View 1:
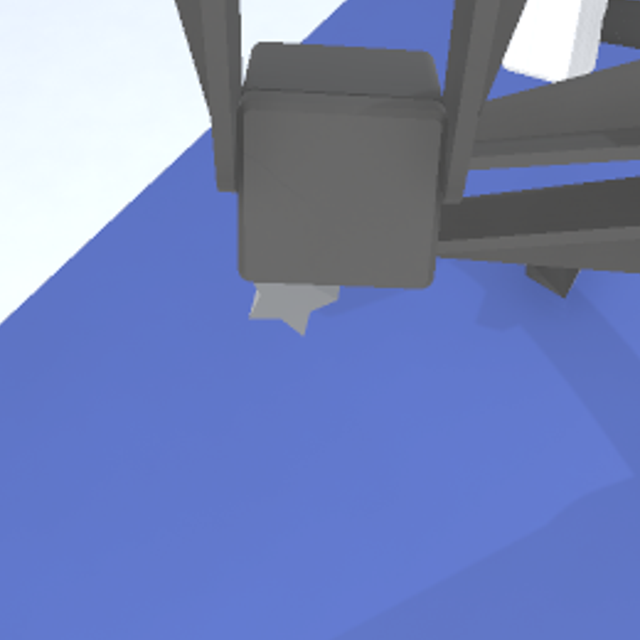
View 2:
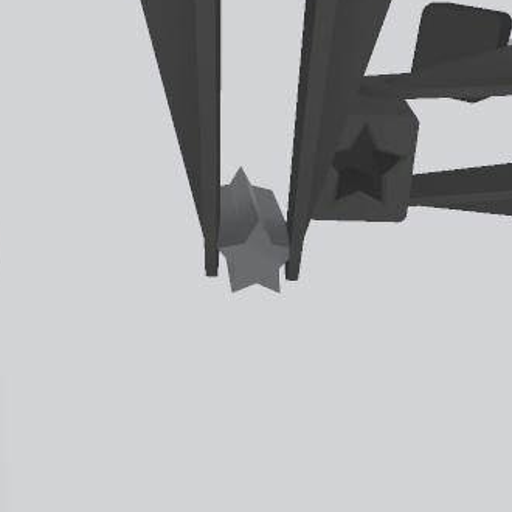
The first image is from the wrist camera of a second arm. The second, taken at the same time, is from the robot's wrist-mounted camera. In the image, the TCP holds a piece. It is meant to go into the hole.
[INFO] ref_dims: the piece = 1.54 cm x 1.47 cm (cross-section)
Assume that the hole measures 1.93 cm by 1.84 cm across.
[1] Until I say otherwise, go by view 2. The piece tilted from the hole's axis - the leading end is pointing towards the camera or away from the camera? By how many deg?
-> away, 4 degrees

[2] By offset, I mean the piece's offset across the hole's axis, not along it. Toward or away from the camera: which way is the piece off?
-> Away from the camera

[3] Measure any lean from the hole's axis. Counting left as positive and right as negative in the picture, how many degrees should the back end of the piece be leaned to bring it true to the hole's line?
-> 6°
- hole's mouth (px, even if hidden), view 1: (340, 130)
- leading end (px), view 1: (287, 297)
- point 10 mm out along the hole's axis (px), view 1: (340, 108)
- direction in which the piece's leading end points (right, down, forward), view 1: [-0.04, 0.60, -0.80]
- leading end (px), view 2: (240, 199)
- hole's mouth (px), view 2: (362, 170)
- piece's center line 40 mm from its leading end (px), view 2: (256, 258)
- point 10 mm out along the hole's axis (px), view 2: (367, 184)
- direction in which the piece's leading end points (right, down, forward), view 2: [-0.16, -0.51, 0.85]
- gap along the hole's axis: 2.4 mm
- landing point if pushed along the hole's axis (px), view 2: (240, 195)
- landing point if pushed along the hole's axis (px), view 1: (287, 304)
